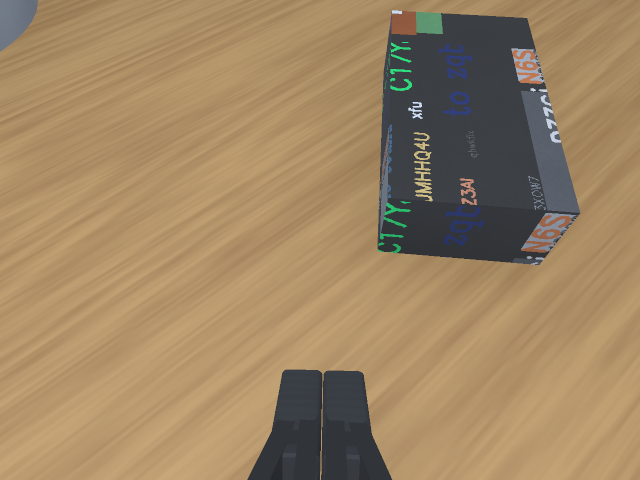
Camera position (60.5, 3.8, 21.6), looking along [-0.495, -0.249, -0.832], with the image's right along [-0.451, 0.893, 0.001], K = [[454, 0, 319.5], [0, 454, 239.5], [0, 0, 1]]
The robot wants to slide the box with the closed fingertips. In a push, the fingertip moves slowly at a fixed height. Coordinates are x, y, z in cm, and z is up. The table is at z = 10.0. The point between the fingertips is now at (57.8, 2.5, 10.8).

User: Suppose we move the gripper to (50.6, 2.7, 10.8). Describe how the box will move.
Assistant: It slides along with almost no turn.
